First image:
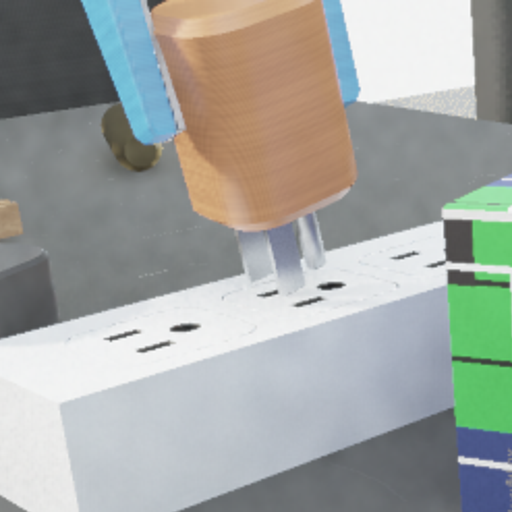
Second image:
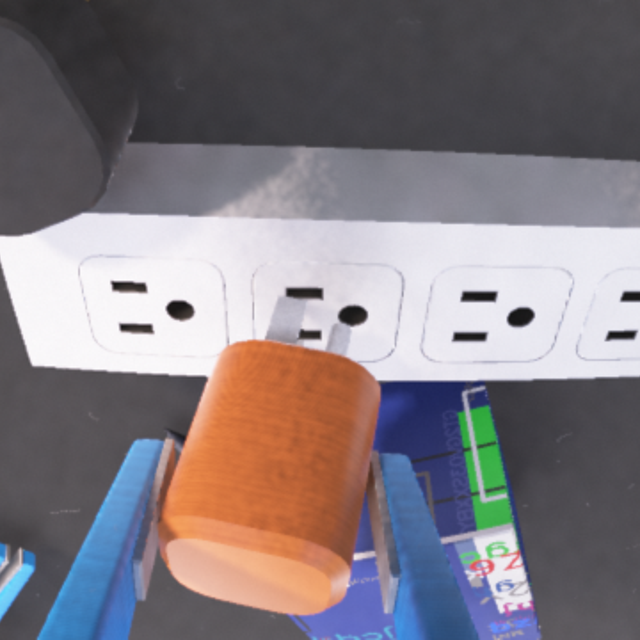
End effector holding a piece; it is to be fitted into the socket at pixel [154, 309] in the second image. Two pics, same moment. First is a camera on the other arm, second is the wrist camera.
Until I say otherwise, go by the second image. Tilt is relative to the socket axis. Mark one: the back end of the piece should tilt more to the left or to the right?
right
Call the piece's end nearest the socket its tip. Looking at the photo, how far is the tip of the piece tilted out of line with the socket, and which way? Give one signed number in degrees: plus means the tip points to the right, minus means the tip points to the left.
9.9°
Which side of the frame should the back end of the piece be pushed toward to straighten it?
Right
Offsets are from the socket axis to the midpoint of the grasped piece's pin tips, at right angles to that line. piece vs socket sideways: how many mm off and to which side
35.6 mm, right
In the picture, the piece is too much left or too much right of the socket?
Too much right
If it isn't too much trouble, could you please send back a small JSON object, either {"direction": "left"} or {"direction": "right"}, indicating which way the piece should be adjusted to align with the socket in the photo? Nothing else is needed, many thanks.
{"direction": "left"}
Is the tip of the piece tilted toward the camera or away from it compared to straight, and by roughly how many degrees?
Toward the camera, 4.6°
